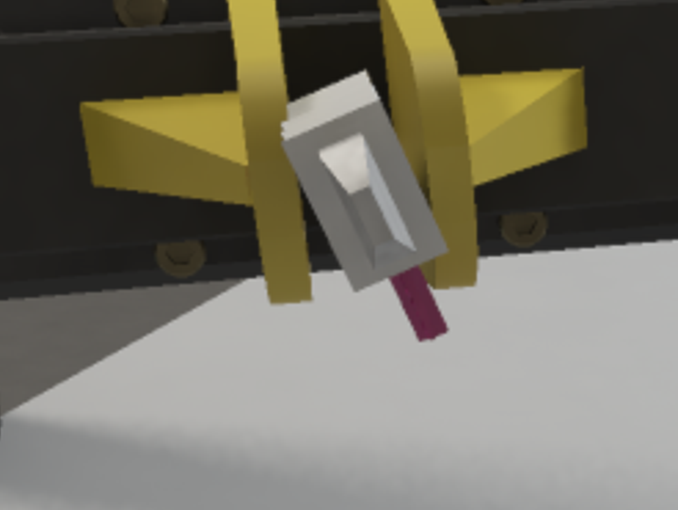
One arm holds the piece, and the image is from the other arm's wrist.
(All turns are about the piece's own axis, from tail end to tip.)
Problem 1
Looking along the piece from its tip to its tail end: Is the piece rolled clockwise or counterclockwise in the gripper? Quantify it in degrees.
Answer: Counterclockwise, 19°
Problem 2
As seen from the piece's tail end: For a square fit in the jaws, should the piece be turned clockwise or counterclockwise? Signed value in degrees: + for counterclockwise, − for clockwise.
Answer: 19
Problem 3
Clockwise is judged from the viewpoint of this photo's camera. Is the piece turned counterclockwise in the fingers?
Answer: Yes
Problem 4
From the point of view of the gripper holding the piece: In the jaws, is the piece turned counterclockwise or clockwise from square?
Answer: Clockwise
